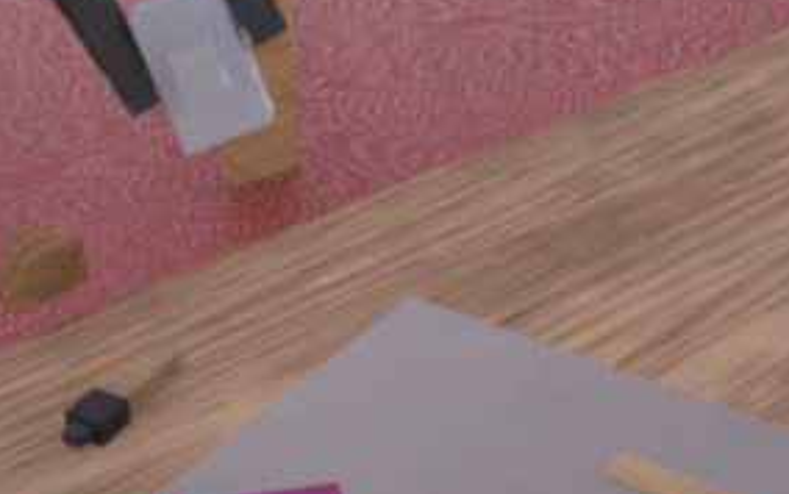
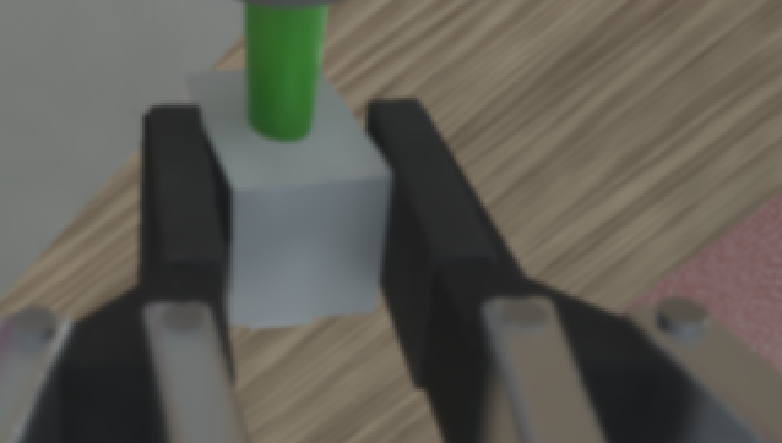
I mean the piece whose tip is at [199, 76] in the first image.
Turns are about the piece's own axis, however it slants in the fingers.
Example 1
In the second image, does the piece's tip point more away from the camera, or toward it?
Away

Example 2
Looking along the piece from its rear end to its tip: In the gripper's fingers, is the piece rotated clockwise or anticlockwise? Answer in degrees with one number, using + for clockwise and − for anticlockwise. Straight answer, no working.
-8

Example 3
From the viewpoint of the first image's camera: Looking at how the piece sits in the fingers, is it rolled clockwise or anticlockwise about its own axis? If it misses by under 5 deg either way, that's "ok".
Clockwise
